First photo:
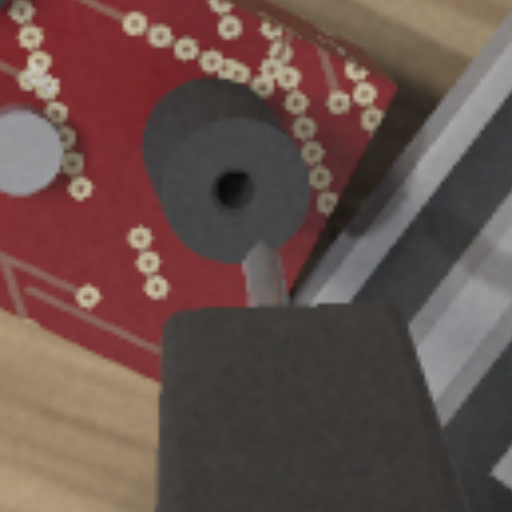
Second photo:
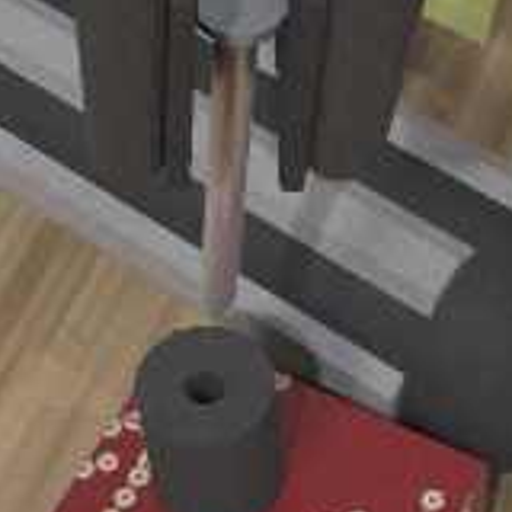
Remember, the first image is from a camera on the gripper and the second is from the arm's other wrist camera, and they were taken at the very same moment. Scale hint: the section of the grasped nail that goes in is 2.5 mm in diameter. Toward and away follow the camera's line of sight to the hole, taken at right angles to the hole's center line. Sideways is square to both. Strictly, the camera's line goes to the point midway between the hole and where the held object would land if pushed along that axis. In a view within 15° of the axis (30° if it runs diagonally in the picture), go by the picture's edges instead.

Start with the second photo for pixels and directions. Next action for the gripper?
Swing the grasped nail's tail end 6° left and 6° farther from the camera, pivoting on its tip. Shift the grasped nail 1.6 mm left. Then slide it straight in.
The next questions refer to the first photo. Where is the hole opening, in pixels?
[236, 191]
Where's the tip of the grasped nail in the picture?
[260, 242]
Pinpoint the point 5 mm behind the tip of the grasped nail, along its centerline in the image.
[264, 271]
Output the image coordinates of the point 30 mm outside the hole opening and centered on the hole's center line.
[305, 318]
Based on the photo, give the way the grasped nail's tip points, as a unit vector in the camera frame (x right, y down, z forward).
[0.01, -0.24, 0.97]
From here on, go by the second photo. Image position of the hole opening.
[204, 384]
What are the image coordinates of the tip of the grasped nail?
[216, 318]
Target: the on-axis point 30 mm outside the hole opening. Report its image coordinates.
[166, 134]
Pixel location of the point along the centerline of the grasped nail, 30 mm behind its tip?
[234, 80]
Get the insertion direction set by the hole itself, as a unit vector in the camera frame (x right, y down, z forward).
[0.12, 0.53, 0.84]
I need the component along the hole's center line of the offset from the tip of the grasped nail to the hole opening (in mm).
8.1 mm
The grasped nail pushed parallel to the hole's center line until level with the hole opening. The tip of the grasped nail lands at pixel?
[224, 378]
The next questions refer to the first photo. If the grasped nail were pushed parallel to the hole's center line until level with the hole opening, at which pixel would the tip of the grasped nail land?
[243, 211]
